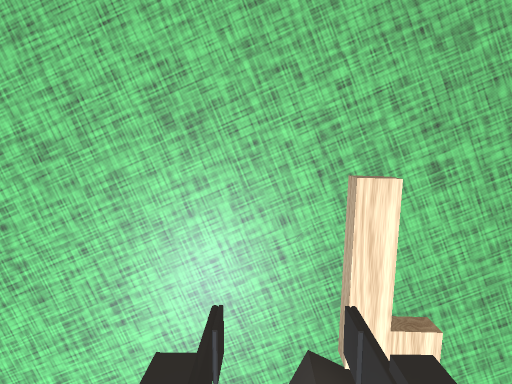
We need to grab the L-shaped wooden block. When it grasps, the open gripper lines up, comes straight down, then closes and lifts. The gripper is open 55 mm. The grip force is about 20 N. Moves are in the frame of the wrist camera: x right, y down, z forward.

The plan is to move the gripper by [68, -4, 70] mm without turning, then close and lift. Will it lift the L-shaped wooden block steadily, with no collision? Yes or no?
Yes

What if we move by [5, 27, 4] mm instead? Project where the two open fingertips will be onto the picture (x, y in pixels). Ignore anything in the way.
[235, 380] and [352, 382]

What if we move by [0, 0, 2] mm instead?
[224, 326] and [342, 327]

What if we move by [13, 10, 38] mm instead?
[253, 316] and [347, 317]
